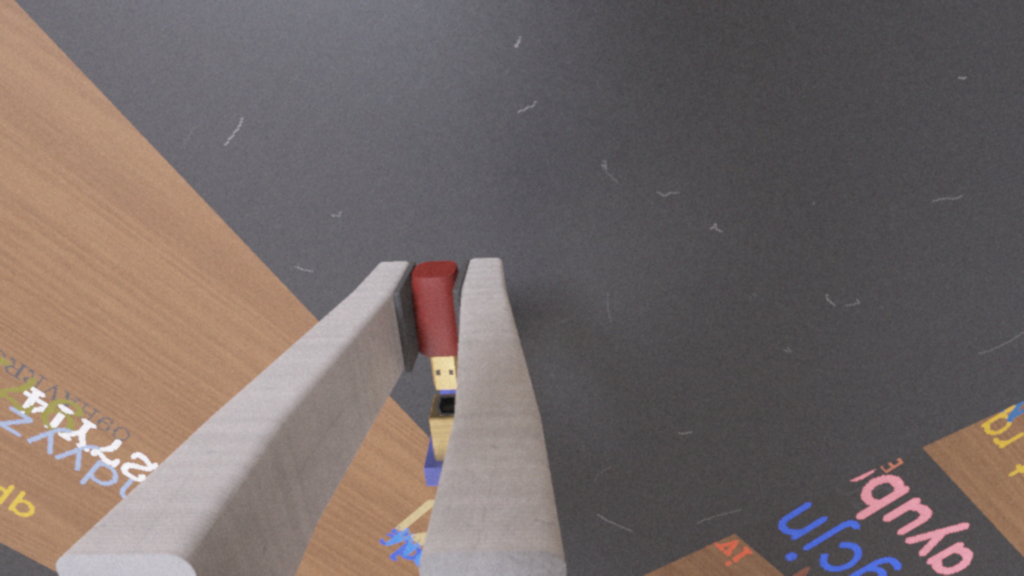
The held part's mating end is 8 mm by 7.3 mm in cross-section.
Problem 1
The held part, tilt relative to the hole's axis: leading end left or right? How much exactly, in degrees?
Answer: 0°

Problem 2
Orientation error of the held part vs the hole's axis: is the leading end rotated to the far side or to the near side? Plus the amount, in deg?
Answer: 0°

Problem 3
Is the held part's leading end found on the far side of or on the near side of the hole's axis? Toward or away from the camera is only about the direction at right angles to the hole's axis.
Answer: near side

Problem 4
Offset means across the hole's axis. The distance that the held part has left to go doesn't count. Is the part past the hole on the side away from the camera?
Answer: No
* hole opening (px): (454, 405)
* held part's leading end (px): (448, 382)
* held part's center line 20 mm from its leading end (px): (440, 319)
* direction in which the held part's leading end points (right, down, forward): [0.06, 0.91, 0.42]
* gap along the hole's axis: 10.4 mm
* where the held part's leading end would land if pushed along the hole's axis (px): (452, 413)
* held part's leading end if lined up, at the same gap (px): (450, 374)
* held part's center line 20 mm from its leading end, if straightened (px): (440, 319)
